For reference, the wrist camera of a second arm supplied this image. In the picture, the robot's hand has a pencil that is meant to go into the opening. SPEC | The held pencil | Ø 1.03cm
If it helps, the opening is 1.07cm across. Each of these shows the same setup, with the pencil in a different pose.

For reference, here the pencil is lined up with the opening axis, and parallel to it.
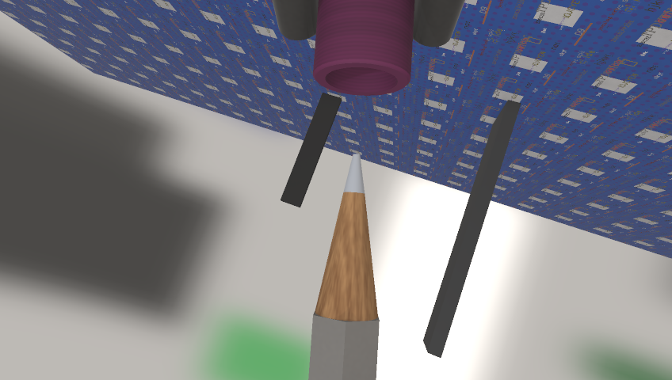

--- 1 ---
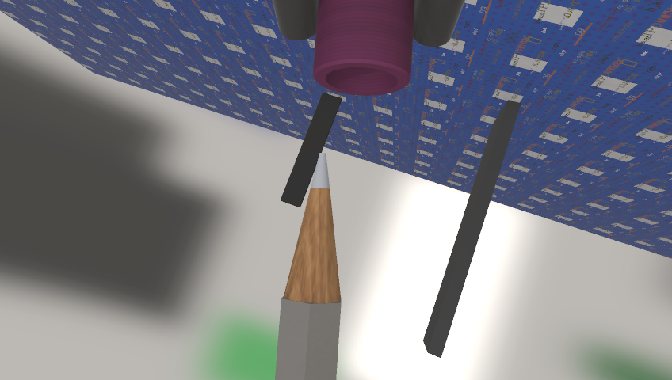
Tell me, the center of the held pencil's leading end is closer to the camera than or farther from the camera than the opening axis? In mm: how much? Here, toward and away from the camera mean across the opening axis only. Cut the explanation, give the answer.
5.9 mm farther

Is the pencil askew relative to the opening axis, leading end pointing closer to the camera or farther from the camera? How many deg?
0°
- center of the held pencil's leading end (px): (322, 153)
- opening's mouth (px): (361, 81)

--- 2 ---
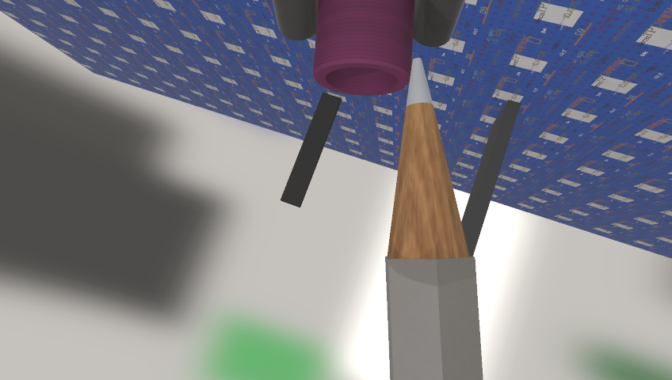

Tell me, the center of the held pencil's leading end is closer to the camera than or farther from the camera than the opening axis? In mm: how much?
12.5 mm closer

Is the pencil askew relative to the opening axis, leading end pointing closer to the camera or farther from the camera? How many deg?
1° farther
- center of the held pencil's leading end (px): (417, 59)
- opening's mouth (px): (361, 81)

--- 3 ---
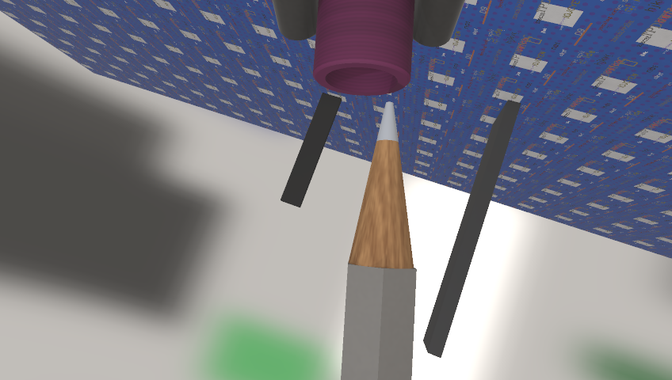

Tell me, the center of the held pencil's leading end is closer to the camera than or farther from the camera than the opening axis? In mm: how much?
2.1 mm closer

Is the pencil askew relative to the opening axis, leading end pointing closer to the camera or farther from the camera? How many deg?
0°
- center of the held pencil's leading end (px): (389, 102)
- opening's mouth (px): (361, 81)

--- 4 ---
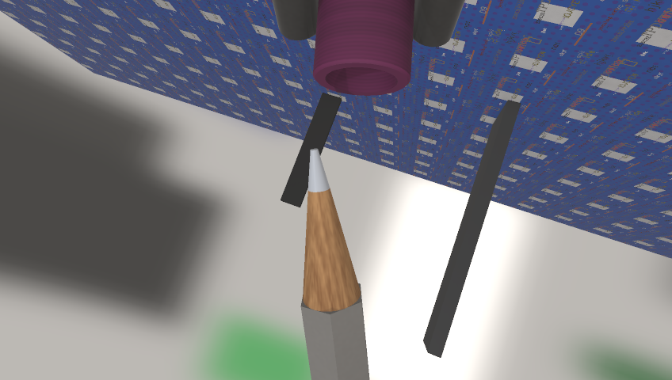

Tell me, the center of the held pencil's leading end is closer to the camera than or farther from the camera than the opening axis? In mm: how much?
3.7 mm closer

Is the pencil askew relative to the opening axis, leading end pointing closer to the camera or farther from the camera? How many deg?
23° closer
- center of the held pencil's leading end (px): (314, 149)
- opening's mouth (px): (361, 81)

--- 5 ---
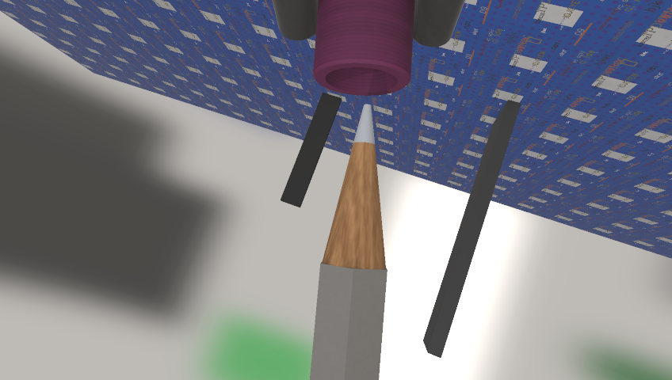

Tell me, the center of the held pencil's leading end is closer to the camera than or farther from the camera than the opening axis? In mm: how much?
1.6 mm closer

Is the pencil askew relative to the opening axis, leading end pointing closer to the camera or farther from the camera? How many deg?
1° closer
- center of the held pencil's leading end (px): (367, 105)
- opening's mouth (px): (361, 81)

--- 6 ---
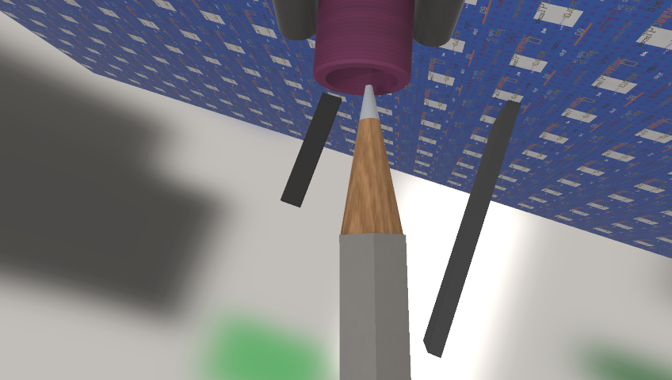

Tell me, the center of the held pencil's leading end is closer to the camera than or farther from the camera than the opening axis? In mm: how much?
1.5 mm farther

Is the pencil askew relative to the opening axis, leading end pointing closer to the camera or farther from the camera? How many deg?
6° farther
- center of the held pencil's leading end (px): (368, 86)
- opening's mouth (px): (361, 81)

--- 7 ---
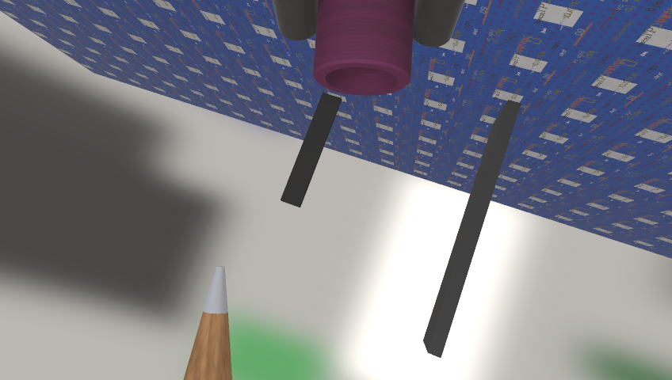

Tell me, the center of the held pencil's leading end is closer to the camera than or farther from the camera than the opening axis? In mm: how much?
3.4 mm closer

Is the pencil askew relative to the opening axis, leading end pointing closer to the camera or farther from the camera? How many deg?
3° farther
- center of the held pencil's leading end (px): (220, 266)
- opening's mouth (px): (361, 81)
